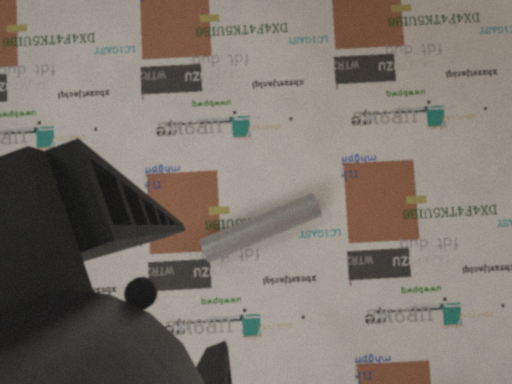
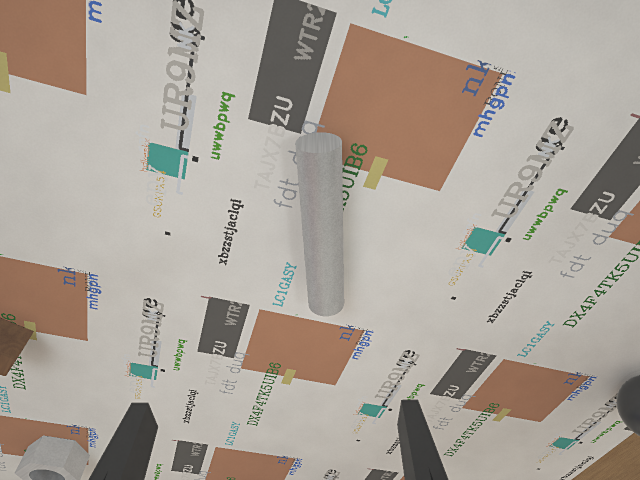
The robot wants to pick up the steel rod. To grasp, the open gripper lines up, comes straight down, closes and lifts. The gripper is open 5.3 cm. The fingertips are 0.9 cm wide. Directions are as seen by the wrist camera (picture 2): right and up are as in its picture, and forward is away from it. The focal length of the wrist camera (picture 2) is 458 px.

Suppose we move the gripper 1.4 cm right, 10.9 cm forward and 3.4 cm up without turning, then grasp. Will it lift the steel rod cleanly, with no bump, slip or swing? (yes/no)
no

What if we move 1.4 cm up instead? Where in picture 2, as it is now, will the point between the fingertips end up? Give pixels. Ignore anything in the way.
(276, 346)

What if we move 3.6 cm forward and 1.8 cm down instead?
(288, 427)

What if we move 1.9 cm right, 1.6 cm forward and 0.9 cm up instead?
(358, 351)

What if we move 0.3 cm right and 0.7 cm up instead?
(287, 381)

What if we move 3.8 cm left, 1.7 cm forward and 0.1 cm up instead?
(131, 382)

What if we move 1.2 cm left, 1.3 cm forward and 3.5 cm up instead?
(233, 249)
